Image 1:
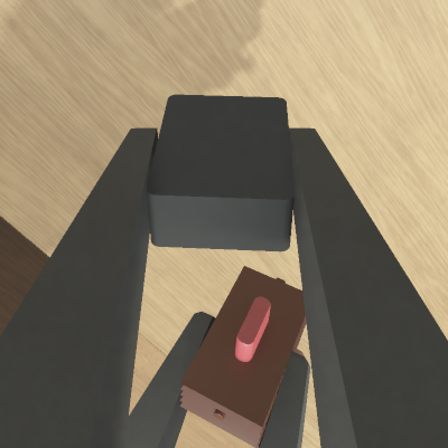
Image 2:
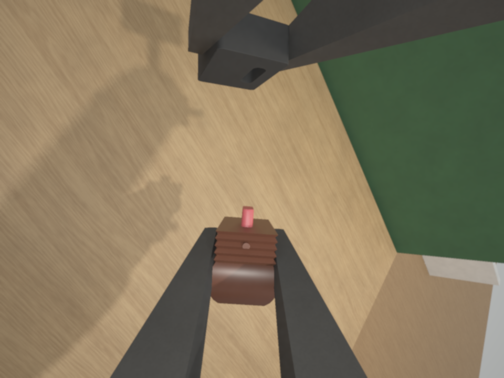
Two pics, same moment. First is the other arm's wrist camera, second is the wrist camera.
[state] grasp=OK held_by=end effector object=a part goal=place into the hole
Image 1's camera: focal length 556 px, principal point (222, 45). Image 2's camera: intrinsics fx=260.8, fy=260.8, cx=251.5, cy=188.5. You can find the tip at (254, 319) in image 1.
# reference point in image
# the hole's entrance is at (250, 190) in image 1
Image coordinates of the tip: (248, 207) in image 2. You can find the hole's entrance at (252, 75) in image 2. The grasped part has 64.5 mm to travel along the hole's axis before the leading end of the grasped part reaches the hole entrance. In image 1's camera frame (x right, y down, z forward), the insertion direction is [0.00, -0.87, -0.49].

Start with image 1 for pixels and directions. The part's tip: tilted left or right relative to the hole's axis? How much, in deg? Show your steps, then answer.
Tip at (254, 319)
30 mm back along its center line: (247, 372)
If it were straight, that would be at (251, 373)
The difference has a component of 4.8 px left
At about 2.86 px/mm, that's 4.8 / 2.86 = 1.7 mm
Its tail end leans asin(1.7 / 30) = 3° that way, so its tip points right
Answer: Right, 3 degrees

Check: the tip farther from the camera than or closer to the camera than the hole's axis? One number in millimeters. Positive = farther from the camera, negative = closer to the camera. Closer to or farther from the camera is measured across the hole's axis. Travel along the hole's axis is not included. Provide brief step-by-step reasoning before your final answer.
Image 1: tip at (254, 319), hole at (250, 190)
Image 2: tip at (248, 207), hole at (252, 75)
Let g be the gap along the axis, d the offset away from image 1's camera, and s the offset to the right in image 1
s ≈ 2.6 mm
In image 1 it looks 40.4 mm out along the axis: 0.72 g - 0.69 d + 0.01 s = 40.4
In image 2 it looks 63.4 mm out along the axis: 0.93 g + 0.34 d + 0.14 s = 63.4
Solving: g = 64.5 mm, d = 8.8 mm
Answer: 8.8

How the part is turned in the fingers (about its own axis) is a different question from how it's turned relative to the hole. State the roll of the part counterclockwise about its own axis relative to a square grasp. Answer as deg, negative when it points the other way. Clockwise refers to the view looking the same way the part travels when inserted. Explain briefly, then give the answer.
Across its tip, its midline runs from (246, 315) to (262, 323)
Square in the fingers, that would run from (246, 315) to (262, 323)
So it's rolled about 0°
Answer: 0

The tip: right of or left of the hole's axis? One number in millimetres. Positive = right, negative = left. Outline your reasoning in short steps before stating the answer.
Tip at (254, 319), hole at (250, 190)
Gap along the axis ≈ 64.5 mm
Pushed straight in, it lands at (261, 167)
Its miss has a component of 9.9 px right
Scale that way ≈ 3.84 px/mm
Offset = 9.9 / 3.84 = 2.6 mm
Answer: 2.6

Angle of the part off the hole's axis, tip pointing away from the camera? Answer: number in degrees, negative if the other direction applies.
0

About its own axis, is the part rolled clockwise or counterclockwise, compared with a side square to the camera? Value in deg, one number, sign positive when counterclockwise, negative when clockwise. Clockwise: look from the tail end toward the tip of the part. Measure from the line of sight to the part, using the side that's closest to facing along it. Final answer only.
16

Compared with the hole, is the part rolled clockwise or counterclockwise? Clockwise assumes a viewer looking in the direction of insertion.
Counterclockwise

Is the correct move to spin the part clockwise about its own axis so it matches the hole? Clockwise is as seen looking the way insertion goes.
Yes
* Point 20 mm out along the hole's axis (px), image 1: (248, 245)
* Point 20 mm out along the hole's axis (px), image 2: (251, 118)
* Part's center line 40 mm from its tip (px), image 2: (242, 283)
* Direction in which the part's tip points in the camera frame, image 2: [0.07, -1.00, -0.02]
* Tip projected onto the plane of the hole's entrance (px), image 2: (250, 83)
